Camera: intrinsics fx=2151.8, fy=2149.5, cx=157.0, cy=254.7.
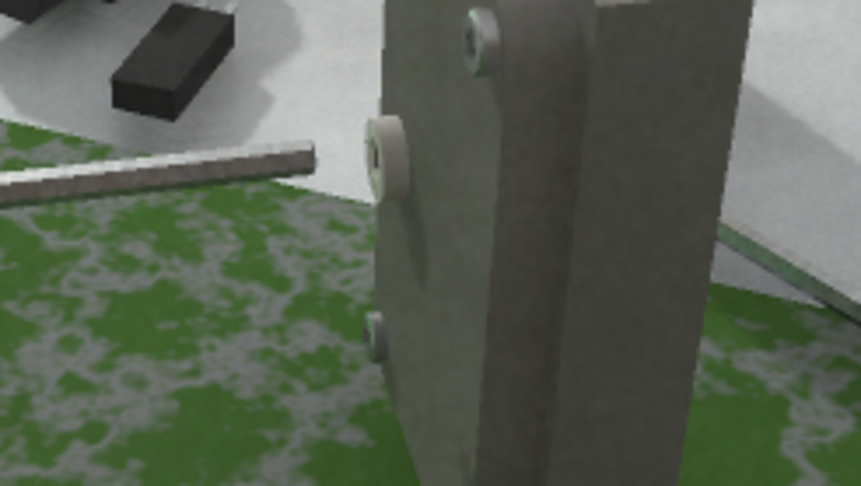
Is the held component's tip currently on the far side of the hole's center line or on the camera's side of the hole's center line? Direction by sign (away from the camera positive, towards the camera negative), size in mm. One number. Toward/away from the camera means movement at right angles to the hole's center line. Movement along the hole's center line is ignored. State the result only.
-0.2
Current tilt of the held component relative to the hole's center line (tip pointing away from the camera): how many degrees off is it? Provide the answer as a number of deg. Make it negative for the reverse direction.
0
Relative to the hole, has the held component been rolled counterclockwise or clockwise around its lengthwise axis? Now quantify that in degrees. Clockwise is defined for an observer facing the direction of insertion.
Hard to tell from this view: probably between 5 deg clockwise and 41 deg counterclockwise. A closer look or another angle would help.
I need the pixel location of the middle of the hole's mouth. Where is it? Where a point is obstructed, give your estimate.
(374, 160)
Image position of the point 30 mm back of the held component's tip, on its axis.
(63, 184)
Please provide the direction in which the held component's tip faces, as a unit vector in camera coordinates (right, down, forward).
[0.99, -0.11, 0.09]
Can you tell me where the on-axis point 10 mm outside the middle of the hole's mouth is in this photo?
(291, 169)
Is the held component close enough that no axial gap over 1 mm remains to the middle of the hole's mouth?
no
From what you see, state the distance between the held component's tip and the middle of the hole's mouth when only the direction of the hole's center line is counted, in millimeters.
7.3 mm
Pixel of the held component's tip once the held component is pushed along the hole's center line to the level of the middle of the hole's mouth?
(373, 150)
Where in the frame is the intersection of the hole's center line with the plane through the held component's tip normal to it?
(314, 166)
